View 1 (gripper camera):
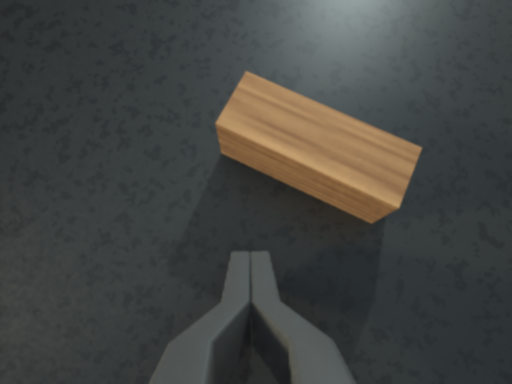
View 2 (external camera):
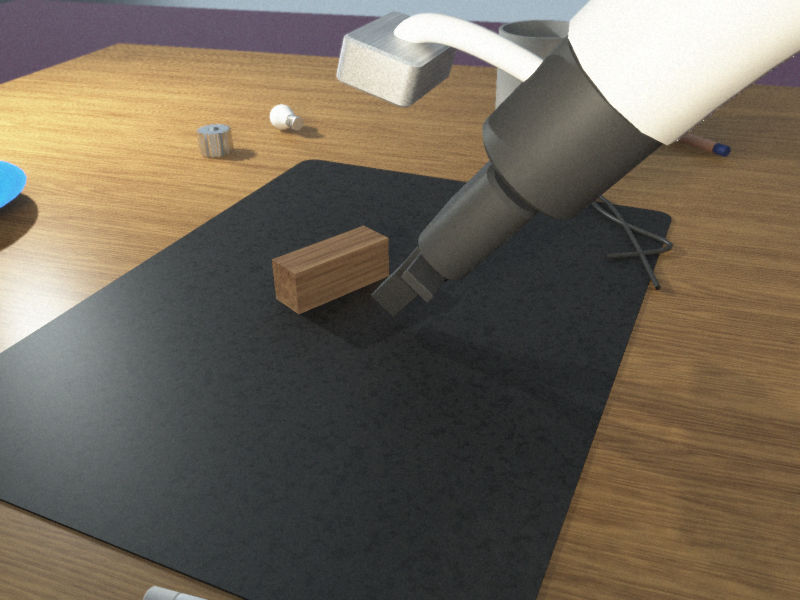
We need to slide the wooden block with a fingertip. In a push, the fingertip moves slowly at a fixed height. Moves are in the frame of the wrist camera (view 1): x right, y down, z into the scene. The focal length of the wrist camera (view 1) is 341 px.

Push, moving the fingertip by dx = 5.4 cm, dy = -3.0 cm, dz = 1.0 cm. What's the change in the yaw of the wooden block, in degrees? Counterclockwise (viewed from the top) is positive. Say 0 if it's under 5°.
20
